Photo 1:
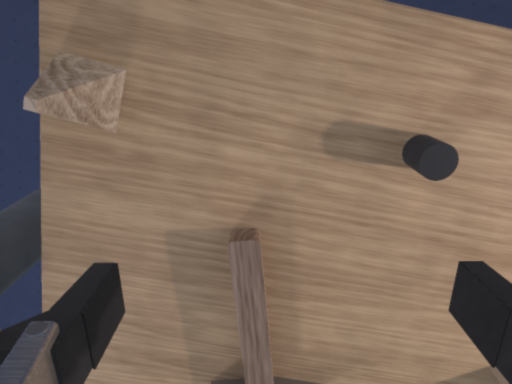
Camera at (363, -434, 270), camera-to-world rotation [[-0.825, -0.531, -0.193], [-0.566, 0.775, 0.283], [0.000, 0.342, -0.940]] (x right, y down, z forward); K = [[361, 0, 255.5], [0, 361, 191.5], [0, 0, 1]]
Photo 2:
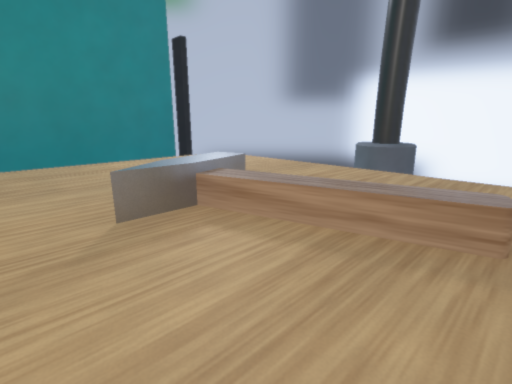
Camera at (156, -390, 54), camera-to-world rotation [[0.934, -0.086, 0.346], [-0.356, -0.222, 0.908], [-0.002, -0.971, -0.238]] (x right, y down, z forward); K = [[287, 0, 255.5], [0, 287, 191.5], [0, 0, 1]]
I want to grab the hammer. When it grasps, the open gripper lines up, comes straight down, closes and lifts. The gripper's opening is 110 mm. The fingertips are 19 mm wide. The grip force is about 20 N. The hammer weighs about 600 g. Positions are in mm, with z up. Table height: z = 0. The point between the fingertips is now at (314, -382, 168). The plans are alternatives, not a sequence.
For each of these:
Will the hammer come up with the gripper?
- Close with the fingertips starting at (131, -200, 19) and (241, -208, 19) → No.
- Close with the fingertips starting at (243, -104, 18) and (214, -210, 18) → No.
